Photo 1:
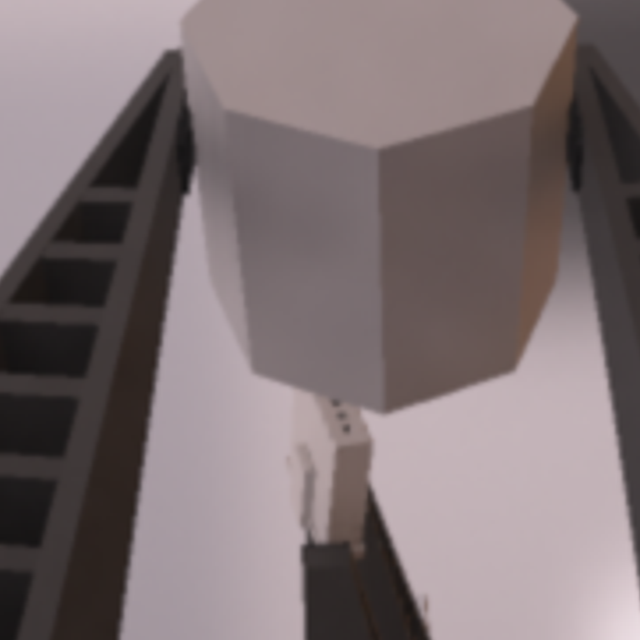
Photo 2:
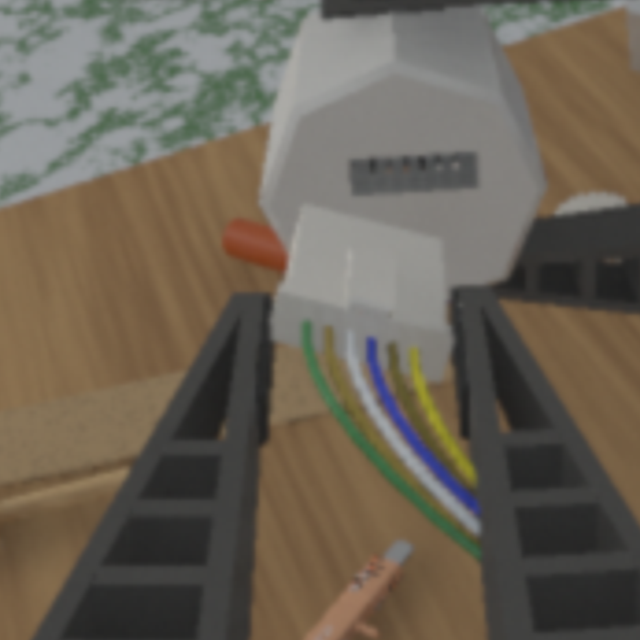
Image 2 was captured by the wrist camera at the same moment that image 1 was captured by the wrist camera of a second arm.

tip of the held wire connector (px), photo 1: (333, 396)
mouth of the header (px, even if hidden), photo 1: (351, 301)
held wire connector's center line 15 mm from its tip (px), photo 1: (327, 471)
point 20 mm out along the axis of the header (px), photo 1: (357, 424)
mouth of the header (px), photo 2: (414, 174)
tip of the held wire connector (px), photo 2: (367, 239)
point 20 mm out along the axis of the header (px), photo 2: (419, 252)
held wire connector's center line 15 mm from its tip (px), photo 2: (363, 297)
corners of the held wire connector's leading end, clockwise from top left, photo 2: (303, 202), (441, 238), (429, 275), (293, 240)
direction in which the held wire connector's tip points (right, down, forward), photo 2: [0.03, -0.23, 0.97]
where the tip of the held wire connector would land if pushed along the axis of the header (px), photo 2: (367, 156)
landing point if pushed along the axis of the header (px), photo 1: (326, 264)
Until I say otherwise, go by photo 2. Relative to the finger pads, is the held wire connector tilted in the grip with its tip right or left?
right
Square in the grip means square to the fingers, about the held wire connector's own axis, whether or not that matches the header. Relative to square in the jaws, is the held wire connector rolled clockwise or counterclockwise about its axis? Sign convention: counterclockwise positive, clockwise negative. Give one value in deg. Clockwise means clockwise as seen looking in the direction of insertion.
-17
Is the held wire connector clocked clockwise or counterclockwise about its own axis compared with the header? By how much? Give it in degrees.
19° clockwise
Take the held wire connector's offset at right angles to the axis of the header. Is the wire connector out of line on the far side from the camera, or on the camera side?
On the camera side, 3 mm.
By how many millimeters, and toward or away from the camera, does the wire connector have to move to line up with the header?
3 mm away from the camera.
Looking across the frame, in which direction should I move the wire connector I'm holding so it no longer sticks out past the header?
To the right.
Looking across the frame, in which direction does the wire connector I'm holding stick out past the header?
To the left.
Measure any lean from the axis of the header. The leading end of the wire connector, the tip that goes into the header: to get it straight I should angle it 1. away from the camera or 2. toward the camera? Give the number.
2
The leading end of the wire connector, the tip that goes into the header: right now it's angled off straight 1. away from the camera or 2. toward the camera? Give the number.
1
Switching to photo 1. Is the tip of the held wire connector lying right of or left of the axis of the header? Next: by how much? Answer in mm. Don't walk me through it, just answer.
2 mm left
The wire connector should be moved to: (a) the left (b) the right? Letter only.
b
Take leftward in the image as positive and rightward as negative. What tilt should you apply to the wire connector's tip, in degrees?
5°
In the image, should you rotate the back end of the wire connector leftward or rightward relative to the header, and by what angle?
Rightward, 5°
